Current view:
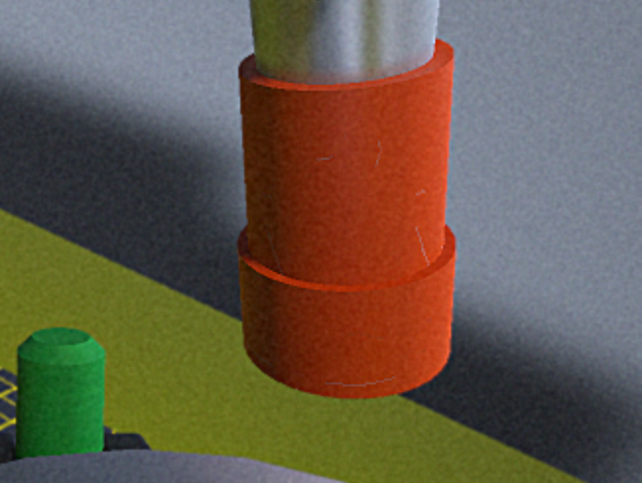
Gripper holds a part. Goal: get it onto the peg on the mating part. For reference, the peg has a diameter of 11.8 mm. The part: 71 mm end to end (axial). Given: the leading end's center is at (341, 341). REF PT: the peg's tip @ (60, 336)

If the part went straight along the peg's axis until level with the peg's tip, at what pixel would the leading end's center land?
(339, 369)
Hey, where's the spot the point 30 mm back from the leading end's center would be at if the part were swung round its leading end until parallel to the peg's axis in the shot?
(362, 80)
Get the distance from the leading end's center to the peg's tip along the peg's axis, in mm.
3.5 mm
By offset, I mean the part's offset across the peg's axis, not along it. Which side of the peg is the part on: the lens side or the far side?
the lens side
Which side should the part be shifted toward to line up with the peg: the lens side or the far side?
the far side
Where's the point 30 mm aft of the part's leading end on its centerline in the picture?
(341, 95)
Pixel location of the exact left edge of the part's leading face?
(243, 343)
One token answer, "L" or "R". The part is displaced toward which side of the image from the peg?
R
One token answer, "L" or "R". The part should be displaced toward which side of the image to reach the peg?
L
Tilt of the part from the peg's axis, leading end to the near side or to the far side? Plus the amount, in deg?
far side, 17°
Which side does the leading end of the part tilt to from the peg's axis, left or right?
right
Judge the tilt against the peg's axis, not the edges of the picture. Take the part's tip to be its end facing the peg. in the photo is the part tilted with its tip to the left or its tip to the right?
right
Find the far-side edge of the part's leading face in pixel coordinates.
(327, 292)
